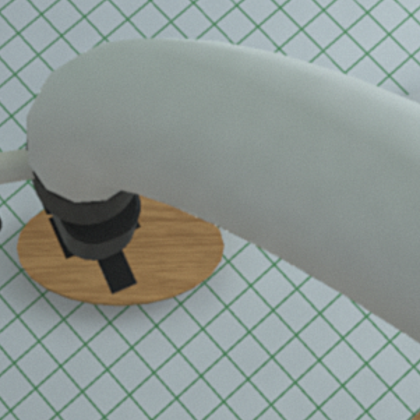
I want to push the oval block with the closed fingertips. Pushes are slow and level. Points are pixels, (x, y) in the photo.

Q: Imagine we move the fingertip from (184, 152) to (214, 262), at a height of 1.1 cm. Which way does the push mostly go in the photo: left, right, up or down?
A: down

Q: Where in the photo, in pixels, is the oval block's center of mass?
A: (119, 248)

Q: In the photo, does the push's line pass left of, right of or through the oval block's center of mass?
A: Right of it

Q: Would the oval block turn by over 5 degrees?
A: Yes.
